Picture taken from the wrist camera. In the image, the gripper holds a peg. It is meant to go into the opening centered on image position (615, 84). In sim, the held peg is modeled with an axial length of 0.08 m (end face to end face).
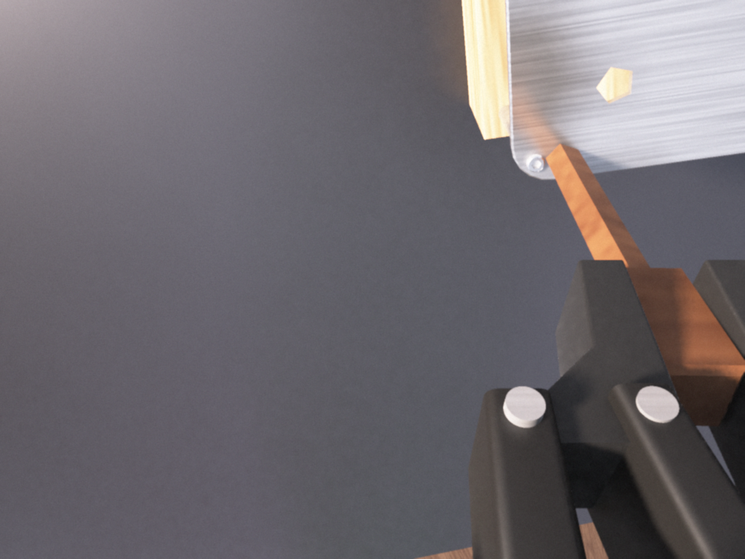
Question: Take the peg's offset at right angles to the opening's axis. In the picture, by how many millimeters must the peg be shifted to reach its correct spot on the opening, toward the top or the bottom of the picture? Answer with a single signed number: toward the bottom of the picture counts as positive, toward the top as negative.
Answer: -18 mm

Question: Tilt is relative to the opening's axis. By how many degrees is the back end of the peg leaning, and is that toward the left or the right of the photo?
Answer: 2°, toward the left.

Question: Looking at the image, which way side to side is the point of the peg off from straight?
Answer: Right

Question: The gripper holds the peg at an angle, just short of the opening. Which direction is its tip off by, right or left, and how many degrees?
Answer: Right, 2 degrees

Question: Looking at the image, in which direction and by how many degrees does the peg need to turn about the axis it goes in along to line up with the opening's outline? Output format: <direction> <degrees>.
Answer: counterclockwise 9

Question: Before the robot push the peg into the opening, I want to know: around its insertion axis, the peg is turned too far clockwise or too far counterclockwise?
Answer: Too far clockwise

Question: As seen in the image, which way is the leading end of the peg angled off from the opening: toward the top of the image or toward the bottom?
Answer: top

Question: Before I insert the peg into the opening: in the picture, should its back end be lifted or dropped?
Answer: Lifted

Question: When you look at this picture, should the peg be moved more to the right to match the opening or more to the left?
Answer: right

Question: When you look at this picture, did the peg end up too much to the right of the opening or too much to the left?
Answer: left
